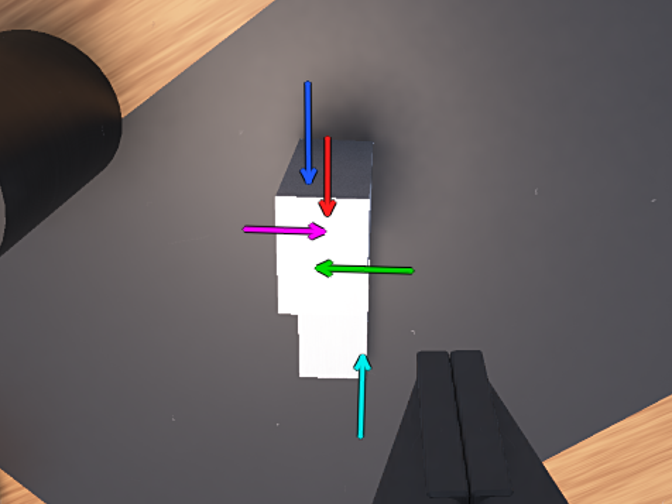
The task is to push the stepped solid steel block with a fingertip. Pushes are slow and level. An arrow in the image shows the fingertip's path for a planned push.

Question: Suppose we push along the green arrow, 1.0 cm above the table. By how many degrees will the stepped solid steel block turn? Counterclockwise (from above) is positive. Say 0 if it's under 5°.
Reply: -32
